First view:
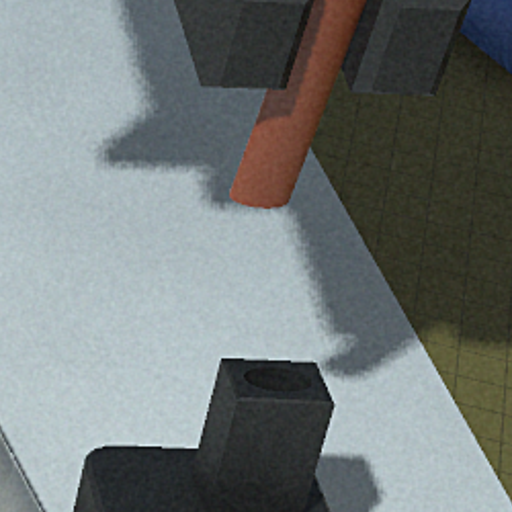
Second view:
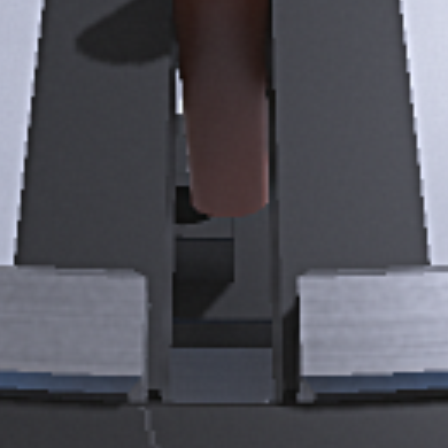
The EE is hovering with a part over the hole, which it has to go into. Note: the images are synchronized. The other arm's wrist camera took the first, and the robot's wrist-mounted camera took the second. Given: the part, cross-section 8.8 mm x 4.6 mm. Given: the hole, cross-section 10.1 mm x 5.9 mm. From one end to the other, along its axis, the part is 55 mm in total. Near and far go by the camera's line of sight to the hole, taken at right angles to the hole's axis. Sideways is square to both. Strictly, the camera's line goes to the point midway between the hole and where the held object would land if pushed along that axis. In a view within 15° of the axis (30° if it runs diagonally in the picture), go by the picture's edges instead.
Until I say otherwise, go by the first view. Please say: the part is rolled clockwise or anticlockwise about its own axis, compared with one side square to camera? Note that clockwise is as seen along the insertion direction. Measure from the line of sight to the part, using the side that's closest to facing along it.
anticlockwise

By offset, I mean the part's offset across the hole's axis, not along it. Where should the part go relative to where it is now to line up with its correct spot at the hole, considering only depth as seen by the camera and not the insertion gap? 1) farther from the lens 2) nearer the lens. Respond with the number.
2

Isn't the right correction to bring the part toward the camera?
Yes

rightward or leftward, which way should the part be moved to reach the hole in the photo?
rightward

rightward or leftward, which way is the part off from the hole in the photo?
leftward

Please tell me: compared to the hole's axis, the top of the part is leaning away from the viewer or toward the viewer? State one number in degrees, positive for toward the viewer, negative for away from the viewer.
+8.5

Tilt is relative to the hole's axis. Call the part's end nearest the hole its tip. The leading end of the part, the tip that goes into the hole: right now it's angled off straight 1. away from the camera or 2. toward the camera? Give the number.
1

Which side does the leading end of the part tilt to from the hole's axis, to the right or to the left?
left

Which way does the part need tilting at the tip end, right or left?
Right
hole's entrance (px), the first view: (277, 379)
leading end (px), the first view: (259, 197)
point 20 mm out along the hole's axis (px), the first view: (308, 269)
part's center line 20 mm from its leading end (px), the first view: (298, 92)
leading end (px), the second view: (229, 200)
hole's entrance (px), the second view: (182, 205)
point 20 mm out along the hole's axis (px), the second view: (177, 155)
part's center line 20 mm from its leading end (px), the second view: (225, 110)
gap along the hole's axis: 26.5 mm
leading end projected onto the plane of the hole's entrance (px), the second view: (229, 261)
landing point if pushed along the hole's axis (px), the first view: (221, 343)
